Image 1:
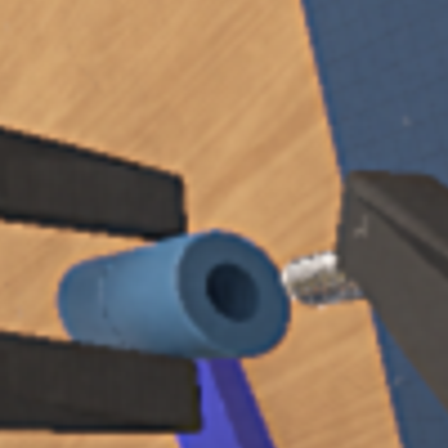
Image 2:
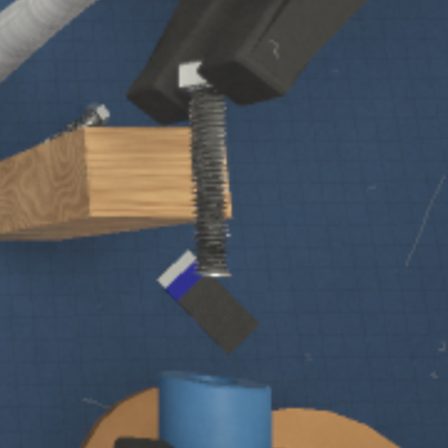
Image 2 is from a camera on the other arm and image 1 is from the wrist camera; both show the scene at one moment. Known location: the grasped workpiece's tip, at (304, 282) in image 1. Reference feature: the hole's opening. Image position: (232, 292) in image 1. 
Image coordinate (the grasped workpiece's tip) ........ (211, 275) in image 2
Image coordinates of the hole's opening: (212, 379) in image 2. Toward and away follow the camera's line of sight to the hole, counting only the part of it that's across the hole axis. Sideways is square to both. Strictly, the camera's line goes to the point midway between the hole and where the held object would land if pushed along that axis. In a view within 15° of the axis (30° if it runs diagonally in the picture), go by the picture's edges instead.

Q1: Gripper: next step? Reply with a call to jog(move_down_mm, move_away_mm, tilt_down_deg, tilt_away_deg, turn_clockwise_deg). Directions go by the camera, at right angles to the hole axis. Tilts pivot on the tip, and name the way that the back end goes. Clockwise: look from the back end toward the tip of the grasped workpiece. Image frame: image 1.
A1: jog(0.0, 0.1, 1, 0, 0)
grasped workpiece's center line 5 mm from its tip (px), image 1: (330, 277)
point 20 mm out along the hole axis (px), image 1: (323, 279)
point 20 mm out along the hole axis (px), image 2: (211, 252)
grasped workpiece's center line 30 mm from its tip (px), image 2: (205, 91)
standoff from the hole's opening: 16.3 mm
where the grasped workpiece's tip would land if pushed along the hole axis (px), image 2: (212, 379)
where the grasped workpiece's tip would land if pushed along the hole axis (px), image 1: (232, 292)
